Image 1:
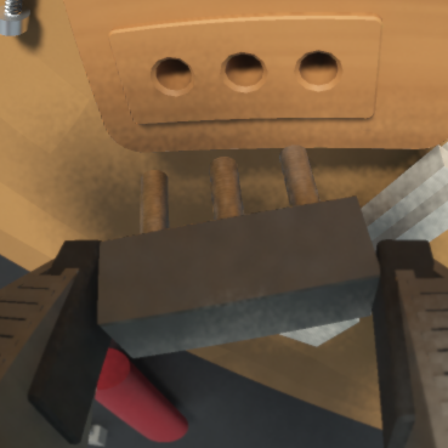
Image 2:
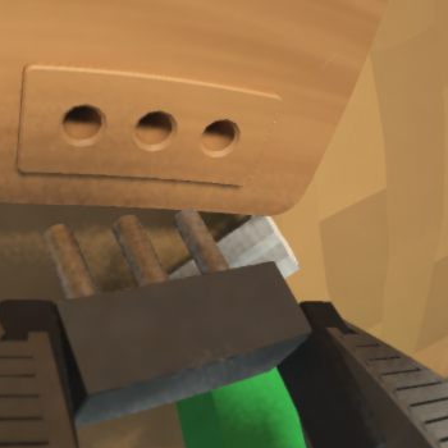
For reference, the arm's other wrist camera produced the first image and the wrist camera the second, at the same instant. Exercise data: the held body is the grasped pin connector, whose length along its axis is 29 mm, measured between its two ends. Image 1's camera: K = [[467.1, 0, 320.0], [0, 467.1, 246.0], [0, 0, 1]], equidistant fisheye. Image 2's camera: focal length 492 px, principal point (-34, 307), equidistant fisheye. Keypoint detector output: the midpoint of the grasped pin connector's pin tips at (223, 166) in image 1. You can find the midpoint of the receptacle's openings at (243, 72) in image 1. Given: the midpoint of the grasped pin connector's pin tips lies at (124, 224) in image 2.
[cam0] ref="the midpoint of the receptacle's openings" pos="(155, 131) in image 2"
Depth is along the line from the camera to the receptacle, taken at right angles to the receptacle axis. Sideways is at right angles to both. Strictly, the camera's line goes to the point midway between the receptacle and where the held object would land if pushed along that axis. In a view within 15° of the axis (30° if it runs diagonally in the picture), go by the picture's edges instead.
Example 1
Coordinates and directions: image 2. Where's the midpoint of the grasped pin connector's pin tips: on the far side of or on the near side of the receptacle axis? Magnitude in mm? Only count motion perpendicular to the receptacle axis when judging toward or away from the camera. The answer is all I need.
Far side, 9.4 mm

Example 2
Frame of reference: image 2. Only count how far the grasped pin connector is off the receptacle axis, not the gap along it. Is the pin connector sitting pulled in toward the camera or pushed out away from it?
Pushed out away from the camera, 9.4 mm.

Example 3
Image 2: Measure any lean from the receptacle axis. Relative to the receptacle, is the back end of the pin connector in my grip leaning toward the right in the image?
Yes

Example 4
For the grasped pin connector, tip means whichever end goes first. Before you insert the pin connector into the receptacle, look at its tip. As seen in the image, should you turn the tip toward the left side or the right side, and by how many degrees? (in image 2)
The right side, 7 degrees

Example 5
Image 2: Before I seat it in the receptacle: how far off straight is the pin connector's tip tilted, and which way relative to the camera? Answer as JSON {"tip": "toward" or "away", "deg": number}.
{"tip": "toward", "deg": 12}

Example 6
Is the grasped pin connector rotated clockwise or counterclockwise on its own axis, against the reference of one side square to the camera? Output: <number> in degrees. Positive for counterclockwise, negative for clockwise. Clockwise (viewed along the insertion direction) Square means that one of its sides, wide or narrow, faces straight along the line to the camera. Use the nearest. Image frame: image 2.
-33

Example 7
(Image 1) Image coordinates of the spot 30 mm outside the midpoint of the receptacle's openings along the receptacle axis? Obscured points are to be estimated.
(212, 209)

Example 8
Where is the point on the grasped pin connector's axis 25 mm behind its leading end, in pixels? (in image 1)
(240, 299)

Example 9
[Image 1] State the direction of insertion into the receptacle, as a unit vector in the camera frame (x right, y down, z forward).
[0.00, -0.79, 0.62]

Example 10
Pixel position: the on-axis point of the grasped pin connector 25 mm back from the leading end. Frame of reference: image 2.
(189, 359)

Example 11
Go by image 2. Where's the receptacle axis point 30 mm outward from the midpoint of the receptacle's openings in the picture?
(222, 270)

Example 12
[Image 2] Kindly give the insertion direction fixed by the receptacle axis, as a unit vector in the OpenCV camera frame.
[0.00, -0.79, 0.62]

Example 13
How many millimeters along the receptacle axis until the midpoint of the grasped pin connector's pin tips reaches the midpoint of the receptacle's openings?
7.6 mm

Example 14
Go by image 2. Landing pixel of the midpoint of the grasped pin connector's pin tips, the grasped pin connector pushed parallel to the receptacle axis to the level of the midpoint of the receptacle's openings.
(115, 195)

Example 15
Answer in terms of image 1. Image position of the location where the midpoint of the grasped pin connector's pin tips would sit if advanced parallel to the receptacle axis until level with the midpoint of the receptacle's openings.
(229, 138)
